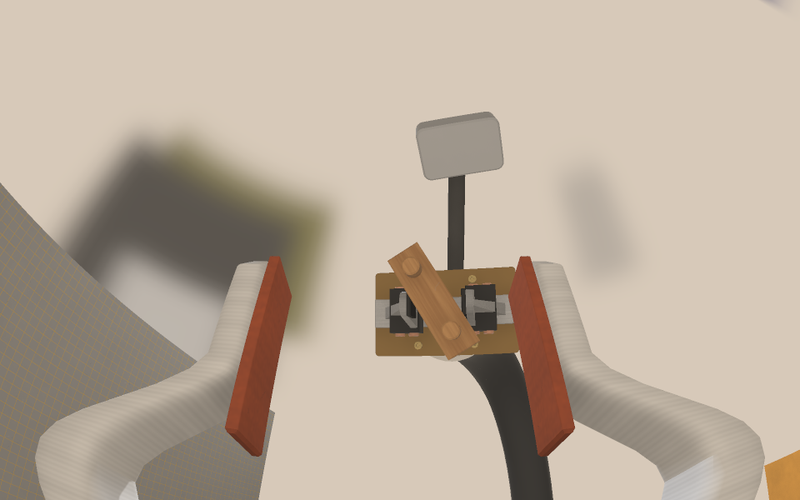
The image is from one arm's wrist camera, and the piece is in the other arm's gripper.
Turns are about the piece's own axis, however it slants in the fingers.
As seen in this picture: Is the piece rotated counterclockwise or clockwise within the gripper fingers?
Counterclockwise
